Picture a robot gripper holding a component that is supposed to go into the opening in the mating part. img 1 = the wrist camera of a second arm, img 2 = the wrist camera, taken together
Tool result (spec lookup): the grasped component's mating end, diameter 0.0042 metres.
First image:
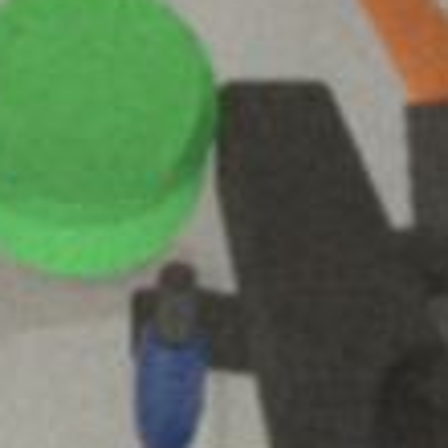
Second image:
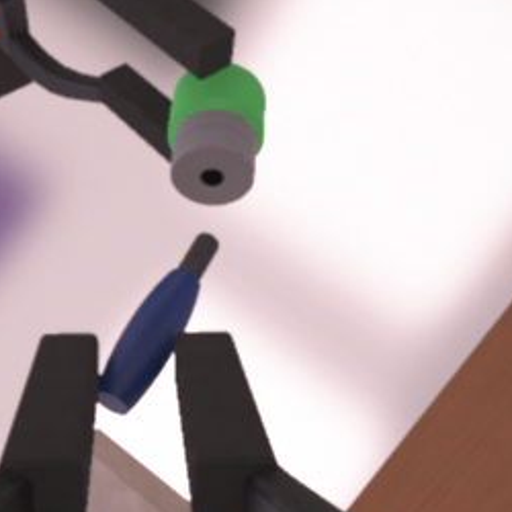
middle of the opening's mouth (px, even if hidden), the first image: [81, 200]
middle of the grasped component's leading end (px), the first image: [177, 277]
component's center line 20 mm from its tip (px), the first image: [169, 384]
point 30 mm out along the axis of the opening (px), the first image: [81, 294]
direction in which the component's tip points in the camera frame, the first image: [0.00, -0.71, -0.70]
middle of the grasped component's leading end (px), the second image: [208, 241]
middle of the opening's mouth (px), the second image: [212, 177]
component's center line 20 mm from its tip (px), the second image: [153, 333]
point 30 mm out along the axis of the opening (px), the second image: [200, 303]
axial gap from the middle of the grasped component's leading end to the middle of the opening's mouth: 24 mm
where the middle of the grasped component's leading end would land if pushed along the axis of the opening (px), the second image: [217, 139]
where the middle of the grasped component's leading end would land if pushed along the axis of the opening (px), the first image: [195, 198]
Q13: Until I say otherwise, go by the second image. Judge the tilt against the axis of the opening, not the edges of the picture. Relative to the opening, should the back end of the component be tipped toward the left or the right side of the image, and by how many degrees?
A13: Toward the right side, 20 degrees
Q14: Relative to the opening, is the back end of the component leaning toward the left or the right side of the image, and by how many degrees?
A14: Toward the left side, 20 degrees
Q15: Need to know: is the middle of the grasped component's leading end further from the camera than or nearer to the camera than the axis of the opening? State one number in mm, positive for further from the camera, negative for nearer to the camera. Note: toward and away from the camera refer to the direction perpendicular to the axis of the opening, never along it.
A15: -10
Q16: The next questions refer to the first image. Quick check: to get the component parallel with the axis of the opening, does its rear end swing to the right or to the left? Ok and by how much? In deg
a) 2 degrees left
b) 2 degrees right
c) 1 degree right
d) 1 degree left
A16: a
